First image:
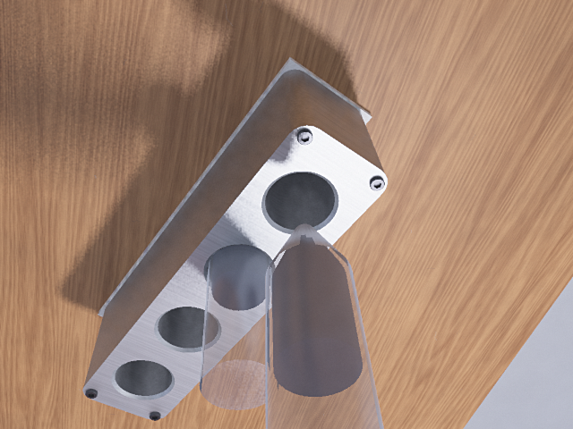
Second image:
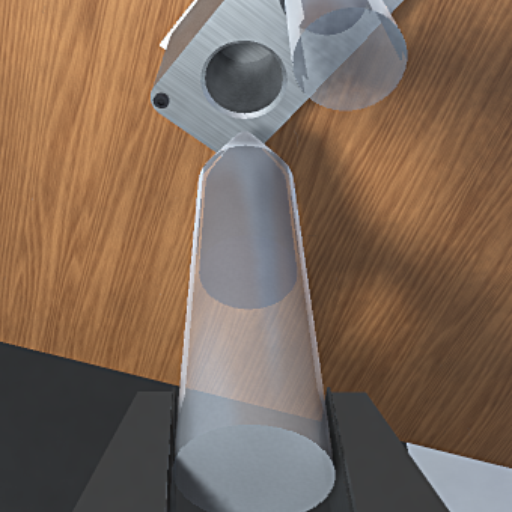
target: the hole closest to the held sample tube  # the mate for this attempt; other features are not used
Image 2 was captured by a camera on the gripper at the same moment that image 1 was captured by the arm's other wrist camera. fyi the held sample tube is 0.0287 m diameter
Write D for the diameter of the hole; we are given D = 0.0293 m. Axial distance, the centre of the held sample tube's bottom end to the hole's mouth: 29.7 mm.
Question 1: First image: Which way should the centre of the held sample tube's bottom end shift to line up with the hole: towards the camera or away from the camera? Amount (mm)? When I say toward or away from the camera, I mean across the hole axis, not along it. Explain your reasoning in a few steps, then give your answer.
The first image: tip at x=304, y=231, hole at x=300, y=204
The second image: tip at x=244, y=140, hole at x=243, y=80
Let g be the gap along the axis, d the offset away from the first image's camera, and s the offset to the right in the first image
s ≈ -0.1 mm
In the first image it looks 10.2 mm out along the axis: 0.57 g + 0.82 d = 10.2
In the second image it looks 20.2 mm out along the axis: 0.43 g - 0.89 d + 0.13 s = 20.2
Solving: g = 29.8 mm, d = -8.3 mm
Answer: away, 8.3 mm
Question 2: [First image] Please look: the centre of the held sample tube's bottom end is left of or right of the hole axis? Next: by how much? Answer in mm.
left, 0.1 mm
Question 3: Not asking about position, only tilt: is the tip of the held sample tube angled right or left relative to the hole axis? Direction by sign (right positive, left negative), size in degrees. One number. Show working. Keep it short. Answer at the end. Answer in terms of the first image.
Tip at x=304, y=231
50 mm back along its center line: x=314, y=334
If it were straight, that would be at x=319, y=335
The difference has a component of 5.1 px left
At about 3.43 px/mm, that's 5.1 / 3.43 = 1.5 mm
Its tail end leans asin(1.5 / 50) = 2° that way, so its tip points right
Answer: +2
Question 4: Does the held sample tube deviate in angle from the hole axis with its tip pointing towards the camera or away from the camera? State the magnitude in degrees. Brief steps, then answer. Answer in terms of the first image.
If it were straight, the held sample tube would be seen about 38° from end-on
It's seen about 37° from end-on
Its tail end leans 38 - 37 = 1° towards the camera, so its tip points away from the camera
Answer: away, 1 deg
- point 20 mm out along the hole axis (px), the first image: x=304, y=233
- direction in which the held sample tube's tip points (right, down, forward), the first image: [-0.03, -0.57, 0.82]
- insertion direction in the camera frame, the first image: [-0.07, -0.58, 0.81]
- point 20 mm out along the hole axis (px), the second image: x=242, y=105
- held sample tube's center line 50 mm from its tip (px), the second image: x=247, y=239
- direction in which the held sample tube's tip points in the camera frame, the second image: [0.05, -0.47, 0.88]
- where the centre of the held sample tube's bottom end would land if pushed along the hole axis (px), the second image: x=246, y=100
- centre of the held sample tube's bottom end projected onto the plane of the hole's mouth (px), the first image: x=297, y=187
